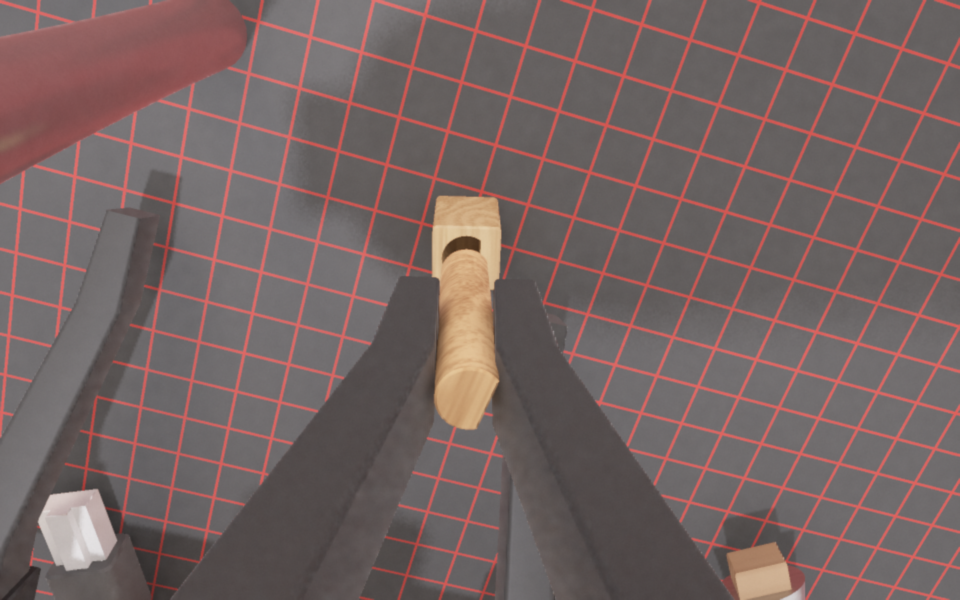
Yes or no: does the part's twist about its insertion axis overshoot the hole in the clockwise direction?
Yes
